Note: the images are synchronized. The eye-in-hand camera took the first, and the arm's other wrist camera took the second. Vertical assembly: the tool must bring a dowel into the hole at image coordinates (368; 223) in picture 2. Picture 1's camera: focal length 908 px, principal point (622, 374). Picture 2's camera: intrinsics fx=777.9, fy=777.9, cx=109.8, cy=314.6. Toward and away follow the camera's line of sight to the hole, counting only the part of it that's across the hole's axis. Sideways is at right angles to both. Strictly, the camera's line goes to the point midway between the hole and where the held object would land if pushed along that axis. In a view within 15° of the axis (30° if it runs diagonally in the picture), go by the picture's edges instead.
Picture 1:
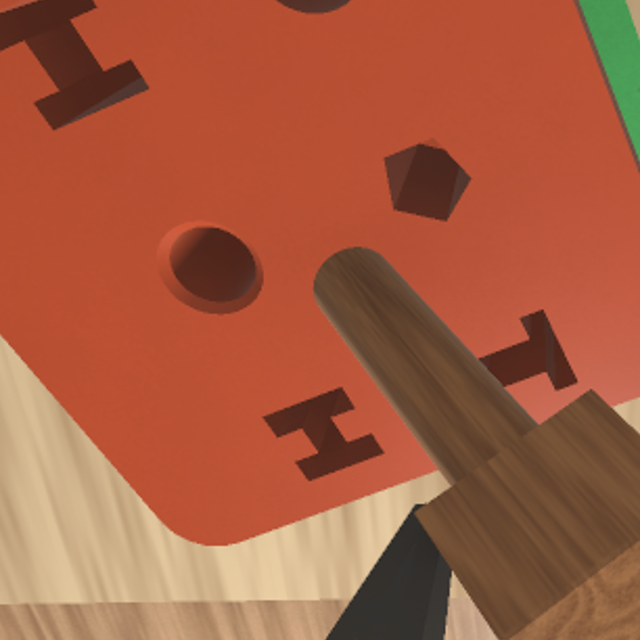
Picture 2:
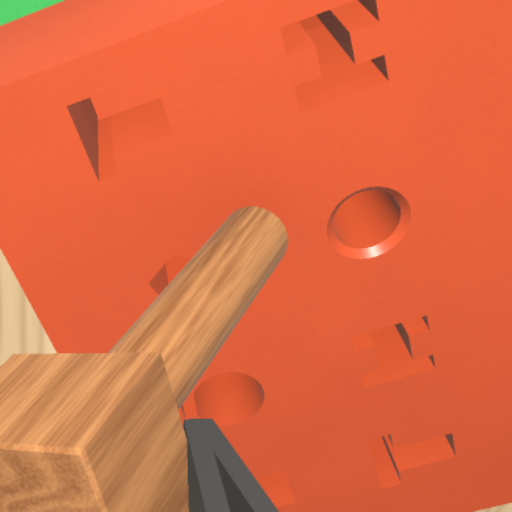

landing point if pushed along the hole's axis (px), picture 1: (358, 268)
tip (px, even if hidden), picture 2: (256, 236)
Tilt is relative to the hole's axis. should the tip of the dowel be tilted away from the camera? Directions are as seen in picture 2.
no
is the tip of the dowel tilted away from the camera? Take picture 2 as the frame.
yes
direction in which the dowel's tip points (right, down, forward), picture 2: [0.46, -0.48, 0.75]
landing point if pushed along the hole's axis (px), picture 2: (251, 221)
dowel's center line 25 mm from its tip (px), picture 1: (413, 357)
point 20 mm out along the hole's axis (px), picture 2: (401, 281)
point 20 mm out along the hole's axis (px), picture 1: (167, 326)
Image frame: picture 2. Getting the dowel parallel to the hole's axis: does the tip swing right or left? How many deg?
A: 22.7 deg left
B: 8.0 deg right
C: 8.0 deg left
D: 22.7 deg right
A
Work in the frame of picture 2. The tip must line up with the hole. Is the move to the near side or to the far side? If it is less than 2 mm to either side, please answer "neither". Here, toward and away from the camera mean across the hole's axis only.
far side
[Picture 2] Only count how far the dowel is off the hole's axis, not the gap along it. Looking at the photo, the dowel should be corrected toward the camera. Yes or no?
No
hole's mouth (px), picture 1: (210, 268)
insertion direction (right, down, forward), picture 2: [-0.02, -0.60, 0.80]
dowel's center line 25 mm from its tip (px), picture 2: (208, 297)
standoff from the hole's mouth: 5.6 mm
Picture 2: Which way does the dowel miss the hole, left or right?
left
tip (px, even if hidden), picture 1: (352, 282)
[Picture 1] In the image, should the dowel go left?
Yes
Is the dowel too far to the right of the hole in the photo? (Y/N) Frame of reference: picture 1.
Y
